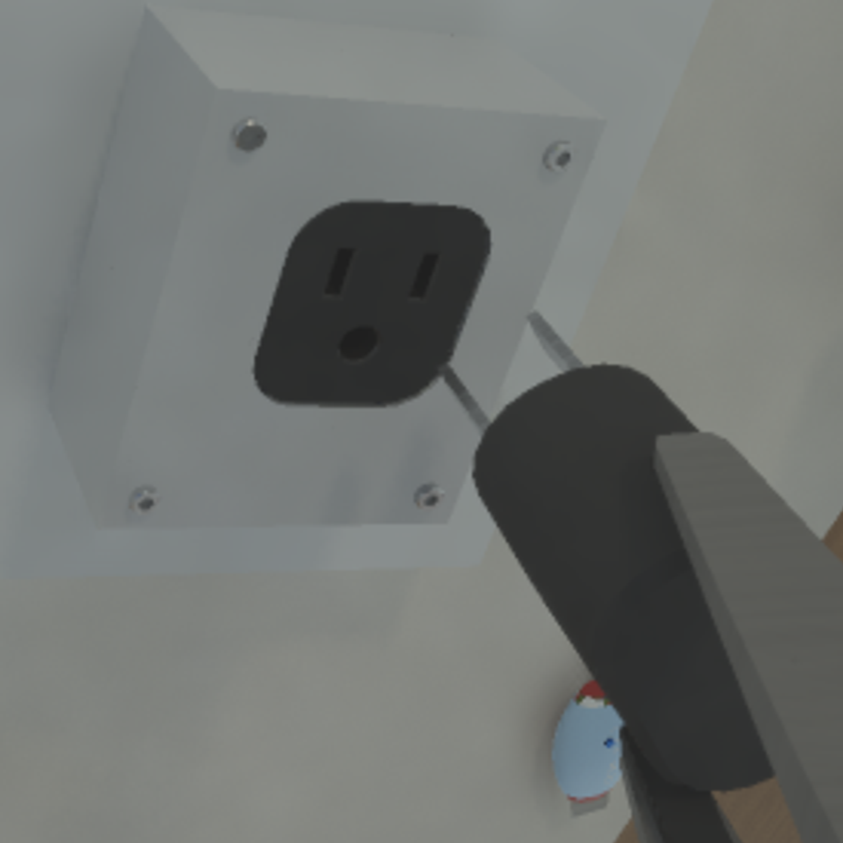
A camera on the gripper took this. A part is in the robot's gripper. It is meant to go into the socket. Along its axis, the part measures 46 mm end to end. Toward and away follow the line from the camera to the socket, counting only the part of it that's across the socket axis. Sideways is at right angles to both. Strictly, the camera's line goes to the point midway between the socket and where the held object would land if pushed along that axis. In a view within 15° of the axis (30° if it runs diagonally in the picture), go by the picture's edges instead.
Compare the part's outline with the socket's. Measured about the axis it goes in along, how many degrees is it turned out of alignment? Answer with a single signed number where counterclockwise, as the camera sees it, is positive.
+42 degrees
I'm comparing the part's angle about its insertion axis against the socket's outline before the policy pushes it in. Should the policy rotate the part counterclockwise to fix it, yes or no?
No.
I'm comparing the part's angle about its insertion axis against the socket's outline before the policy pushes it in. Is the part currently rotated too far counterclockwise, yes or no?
Yes.
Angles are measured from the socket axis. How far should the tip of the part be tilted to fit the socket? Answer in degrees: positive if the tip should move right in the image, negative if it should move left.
-3°
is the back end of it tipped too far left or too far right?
left
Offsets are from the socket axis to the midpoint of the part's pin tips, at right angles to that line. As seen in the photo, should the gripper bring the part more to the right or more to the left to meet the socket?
It should bring it more to the left.
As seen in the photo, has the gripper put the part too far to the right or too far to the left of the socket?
It has put it too far to the right.
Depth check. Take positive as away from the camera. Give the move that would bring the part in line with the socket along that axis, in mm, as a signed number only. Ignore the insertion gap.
-11.9
